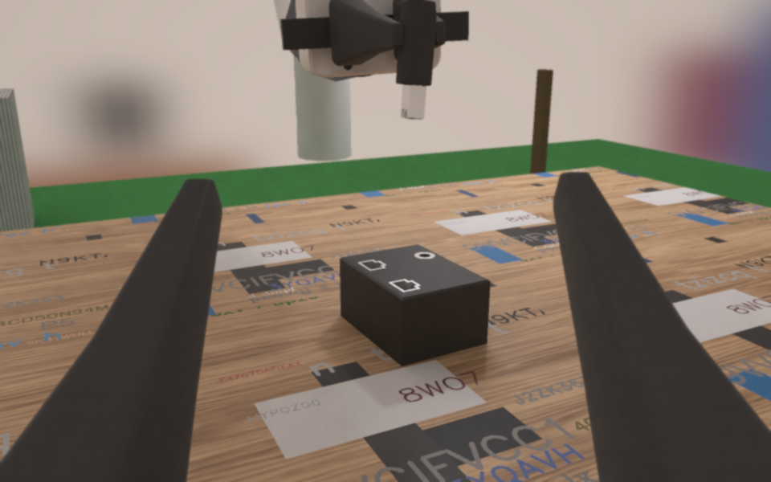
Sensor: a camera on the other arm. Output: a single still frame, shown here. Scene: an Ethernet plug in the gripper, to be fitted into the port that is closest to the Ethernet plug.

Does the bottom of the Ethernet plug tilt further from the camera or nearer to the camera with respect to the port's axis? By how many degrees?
Nearer, 4°

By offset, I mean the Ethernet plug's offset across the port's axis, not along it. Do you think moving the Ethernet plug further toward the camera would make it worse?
No

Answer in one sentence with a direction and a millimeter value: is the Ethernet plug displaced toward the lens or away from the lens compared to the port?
It is displaced 4.3 mm away from the lens.

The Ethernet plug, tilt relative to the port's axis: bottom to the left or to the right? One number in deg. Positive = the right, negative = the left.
-3

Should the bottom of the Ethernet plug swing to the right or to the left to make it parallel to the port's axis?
Right
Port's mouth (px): (404, 285)
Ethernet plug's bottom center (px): (411, 118)
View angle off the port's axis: 69°
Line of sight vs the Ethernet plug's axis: 87°
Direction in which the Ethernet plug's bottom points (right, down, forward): [-0.06, 0.97, 0.24]
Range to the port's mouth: 32.6 cm

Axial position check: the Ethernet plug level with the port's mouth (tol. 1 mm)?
No
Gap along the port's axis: 80.7 mm
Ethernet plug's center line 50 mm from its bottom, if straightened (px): (412, 3)
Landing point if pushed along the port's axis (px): (408, 282)
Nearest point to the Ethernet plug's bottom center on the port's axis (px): (406, 119)
